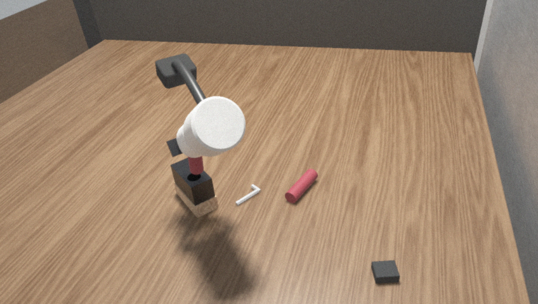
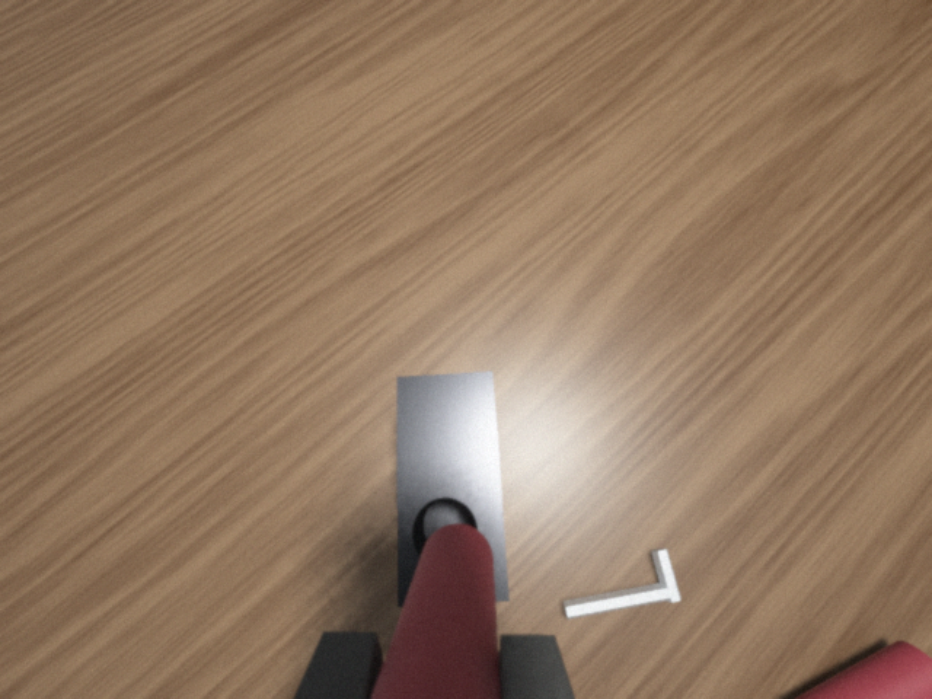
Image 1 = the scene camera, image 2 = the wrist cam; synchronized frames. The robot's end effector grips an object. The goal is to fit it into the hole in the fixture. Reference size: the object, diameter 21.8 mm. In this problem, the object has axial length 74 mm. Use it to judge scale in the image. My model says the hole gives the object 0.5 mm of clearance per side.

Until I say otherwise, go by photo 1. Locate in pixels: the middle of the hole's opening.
(194, 176)
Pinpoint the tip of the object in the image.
(196, 169)
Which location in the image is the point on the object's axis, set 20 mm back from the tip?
(195, 160)
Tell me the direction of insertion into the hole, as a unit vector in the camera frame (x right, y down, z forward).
[0.07, 0.82, 0.57]
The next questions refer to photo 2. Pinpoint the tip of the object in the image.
(457, 560)
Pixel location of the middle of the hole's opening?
(444, 532)
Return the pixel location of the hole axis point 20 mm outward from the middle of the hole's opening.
(440, 538)
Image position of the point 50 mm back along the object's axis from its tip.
(442, 669)
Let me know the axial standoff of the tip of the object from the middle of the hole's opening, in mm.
17 mm
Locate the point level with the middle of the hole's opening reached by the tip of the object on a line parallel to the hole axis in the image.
(459, 552)
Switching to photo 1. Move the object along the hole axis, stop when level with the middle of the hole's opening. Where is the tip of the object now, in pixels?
(198, 177)
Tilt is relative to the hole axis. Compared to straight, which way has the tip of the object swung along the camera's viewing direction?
Away from the camera
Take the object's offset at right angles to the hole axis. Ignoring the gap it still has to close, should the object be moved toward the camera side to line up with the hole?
No
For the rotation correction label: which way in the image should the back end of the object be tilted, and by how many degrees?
Left, 3°
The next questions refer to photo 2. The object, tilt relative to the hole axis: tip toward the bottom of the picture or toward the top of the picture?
Up
